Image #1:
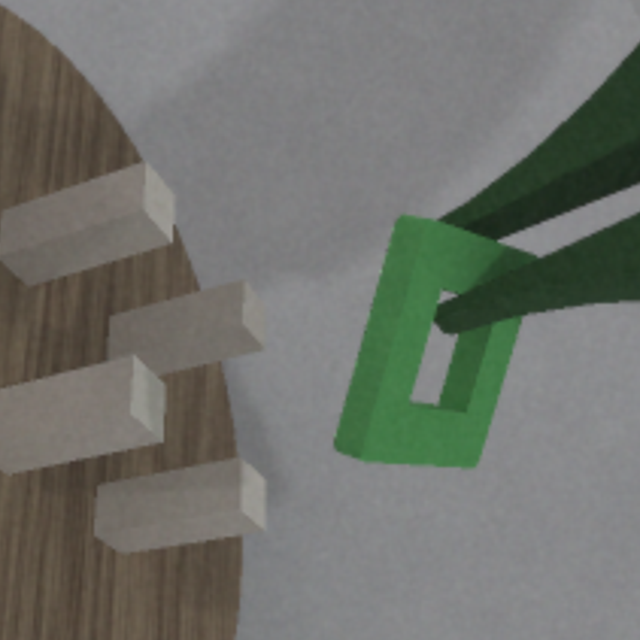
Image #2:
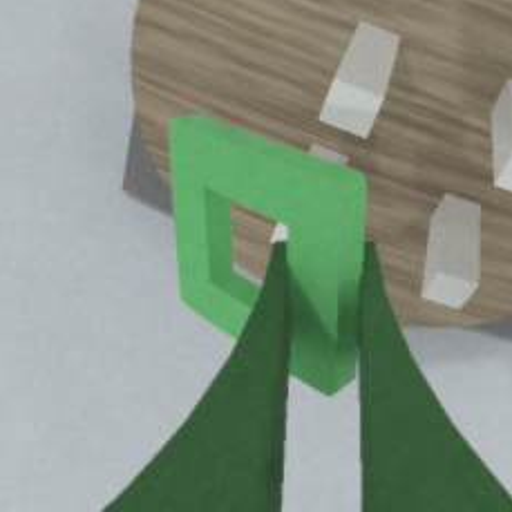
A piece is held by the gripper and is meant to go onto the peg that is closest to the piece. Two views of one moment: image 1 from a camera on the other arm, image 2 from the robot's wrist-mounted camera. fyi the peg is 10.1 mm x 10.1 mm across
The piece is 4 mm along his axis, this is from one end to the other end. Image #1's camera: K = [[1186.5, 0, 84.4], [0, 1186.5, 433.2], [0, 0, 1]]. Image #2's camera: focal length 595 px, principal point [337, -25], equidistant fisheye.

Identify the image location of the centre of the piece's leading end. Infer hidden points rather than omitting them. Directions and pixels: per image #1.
[425, 345]

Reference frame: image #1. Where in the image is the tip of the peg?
[148, 398]

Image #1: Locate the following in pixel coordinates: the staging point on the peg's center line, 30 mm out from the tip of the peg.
[336, 355]

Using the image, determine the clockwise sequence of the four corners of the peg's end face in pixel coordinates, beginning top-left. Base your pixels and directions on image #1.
[134, 354], [165, 385], [163, 442], [130, 413]

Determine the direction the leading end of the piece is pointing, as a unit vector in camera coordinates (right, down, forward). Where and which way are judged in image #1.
[-0.66, -0.28, 0.69]

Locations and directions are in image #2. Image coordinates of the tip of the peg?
[350, 109]

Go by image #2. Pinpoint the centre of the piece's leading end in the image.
[269, 245]

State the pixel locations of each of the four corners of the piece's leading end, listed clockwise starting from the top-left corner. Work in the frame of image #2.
[194, 110], [368, 172], [357, 383], [203, 292]

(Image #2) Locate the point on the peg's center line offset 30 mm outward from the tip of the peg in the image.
[313, 207]

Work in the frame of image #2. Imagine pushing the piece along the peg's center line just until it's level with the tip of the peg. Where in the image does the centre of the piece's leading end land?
[337, 91]

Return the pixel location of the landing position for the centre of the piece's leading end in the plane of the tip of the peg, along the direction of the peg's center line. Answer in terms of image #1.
[138, 411]

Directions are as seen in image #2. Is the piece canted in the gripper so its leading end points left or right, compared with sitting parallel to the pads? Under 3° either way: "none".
Right

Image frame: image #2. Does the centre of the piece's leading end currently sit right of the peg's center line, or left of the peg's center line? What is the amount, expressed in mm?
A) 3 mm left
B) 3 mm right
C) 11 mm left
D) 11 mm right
A

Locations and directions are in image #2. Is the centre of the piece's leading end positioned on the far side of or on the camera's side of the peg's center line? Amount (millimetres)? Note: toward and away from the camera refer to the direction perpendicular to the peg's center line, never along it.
3 mm to the camera's side

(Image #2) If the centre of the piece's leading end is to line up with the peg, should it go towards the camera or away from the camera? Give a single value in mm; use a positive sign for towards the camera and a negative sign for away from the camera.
-3

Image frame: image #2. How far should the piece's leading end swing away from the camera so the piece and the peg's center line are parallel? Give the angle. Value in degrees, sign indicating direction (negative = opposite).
-3

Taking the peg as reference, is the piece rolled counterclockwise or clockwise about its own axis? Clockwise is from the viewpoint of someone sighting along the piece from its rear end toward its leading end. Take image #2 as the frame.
Counterclockwise

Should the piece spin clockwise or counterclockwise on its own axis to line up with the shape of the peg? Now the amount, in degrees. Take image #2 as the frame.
23° clockwise

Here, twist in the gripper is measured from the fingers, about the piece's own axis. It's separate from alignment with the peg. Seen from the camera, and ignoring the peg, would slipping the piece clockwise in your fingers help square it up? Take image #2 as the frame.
No

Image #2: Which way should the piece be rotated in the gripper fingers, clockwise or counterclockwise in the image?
Counterclockwise
